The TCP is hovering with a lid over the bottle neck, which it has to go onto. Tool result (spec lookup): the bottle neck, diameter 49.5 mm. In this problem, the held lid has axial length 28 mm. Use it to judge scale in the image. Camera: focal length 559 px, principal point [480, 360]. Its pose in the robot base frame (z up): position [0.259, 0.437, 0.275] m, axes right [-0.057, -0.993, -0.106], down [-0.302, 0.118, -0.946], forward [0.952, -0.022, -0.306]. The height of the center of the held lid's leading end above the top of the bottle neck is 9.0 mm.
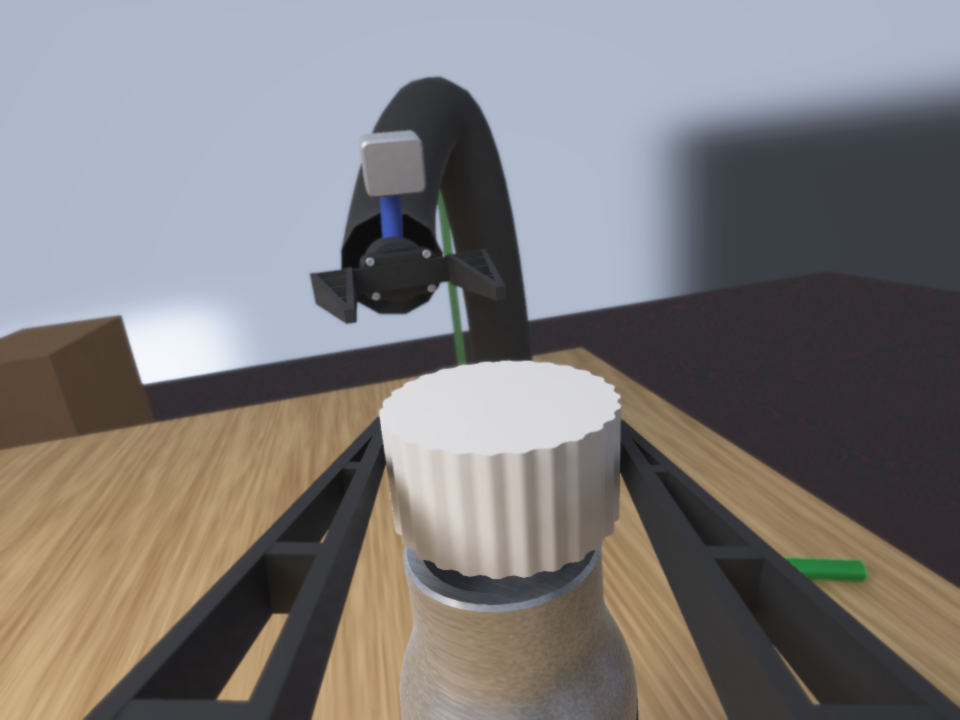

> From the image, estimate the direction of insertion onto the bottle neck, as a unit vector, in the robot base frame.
[0.00, 0.00, -1.00]
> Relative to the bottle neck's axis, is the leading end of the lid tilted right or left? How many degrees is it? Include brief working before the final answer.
Leading end at [505, 502]
20 mm back along its center line: [500, 429]
If it were straight, that would be at [497, 429]
The difference has a component of 3.3 px right
At about 4.21 px/mm, that's 3.3 / 4.21 = 0.8 mm
Its tail end leans asin(0.8 / 20) = 2° that way, so its leading end points left
Answer: 2 degrees left
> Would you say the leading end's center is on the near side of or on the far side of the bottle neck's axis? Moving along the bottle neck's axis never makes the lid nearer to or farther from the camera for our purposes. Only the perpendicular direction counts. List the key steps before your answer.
Leading end at [505, 502], bottle neck at [500, 536]
Gap along the axis ≈ 9.0 mm
Pushed straight on, it lands at [508, 533]
Its miss has a component of 2.0 px to the far side
Scale that way ≈ 2.4 px/mm
Offset = 2.0 / 2.4 = 0.8 mm
Answer: Far side
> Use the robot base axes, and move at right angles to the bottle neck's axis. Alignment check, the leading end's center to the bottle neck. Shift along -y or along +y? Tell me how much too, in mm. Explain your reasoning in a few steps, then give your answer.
Move right ≈ -2.0 mm, along [-0.03, -1.00, 0.00]
Move to the far side ≈ -0.8 mm, along [1.00, -0.03, 0.00]
y: -2.0 × -1.0 + -0.8 × -0.03 = 2.0 mm
Answer: 2.0 mm +y
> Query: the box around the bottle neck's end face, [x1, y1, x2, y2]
[407, 486, 596, 604]
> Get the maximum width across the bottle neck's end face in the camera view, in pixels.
190
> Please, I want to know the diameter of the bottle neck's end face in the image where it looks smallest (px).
117
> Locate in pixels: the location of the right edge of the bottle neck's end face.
[594, 526]
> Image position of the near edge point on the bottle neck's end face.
[507, 604]
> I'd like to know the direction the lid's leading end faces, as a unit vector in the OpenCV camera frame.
[0.07, 0.95, 0.31]
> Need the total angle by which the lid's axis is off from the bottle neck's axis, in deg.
2
